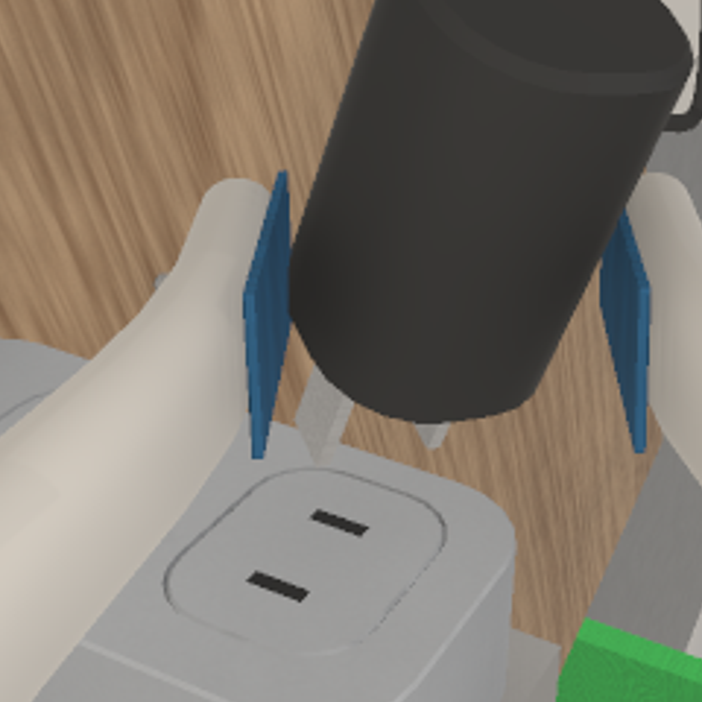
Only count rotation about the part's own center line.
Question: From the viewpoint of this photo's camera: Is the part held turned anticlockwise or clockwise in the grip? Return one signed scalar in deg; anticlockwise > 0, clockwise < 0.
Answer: 25
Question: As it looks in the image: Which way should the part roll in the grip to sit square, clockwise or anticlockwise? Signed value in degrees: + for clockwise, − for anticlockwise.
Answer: 25
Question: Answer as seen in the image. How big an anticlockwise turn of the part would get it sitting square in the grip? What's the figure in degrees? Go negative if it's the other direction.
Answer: -25
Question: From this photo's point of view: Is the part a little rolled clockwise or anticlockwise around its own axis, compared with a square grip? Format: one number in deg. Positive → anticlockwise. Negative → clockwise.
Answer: 25
